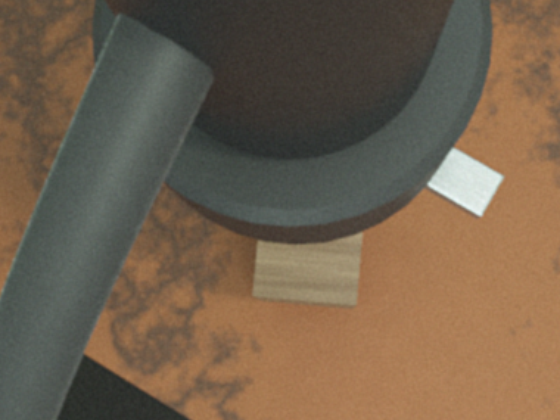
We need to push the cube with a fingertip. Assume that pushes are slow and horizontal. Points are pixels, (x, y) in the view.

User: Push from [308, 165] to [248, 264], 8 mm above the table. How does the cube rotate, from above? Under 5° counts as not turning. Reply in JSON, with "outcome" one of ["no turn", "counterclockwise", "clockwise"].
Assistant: {"outcome": "counterclockwise"}

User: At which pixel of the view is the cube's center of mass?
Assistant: [310, 254]

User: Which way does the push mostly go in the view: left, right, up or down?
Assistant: down
